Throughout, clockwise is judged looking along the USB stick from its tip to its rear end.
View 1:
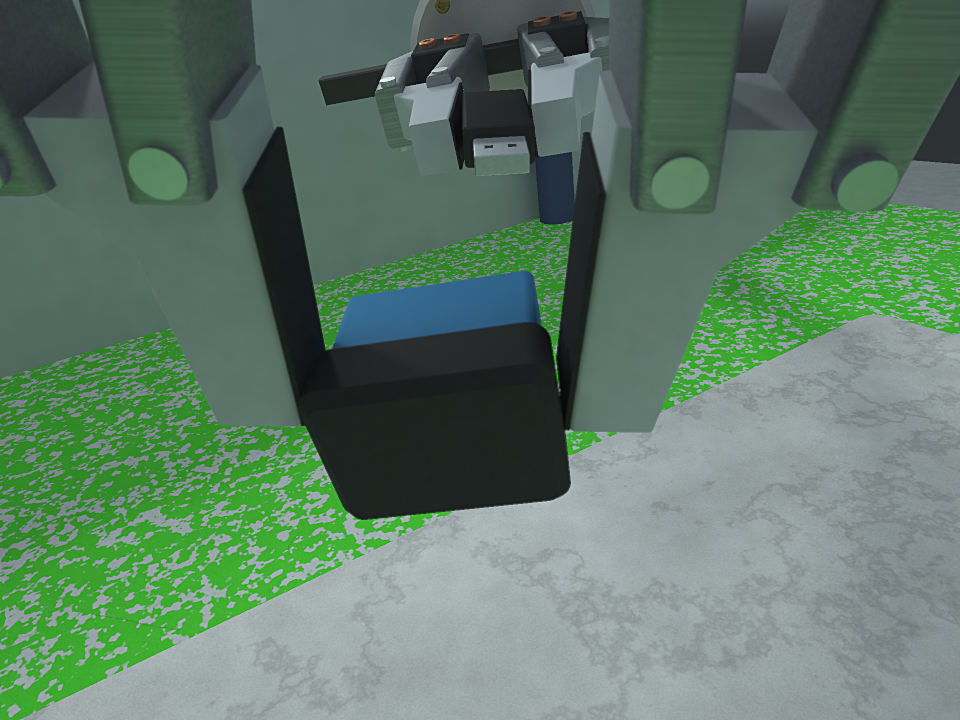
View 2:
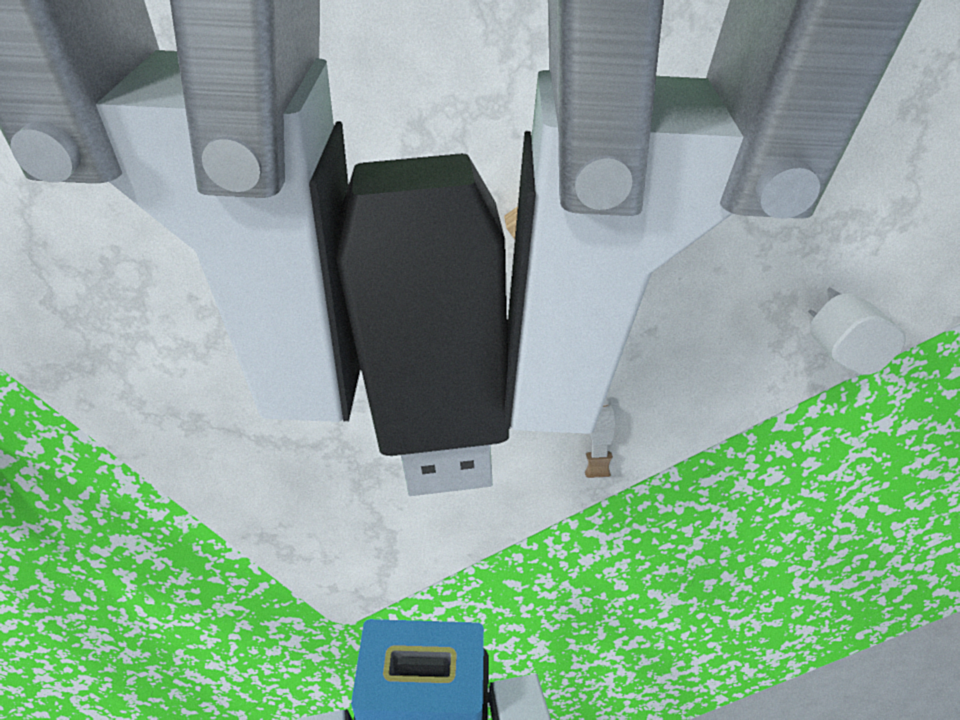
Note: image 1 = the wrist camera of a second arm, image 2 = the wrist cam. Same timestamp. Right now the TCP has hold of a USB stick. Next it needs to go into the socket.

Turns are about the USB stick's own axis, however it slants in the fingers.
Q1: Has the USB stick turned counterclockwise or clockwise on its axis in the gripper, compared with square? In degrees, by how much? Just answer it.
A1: 8 degrees clockwise

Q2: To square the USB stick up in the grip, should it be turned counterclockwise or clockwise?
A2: counterclockwise
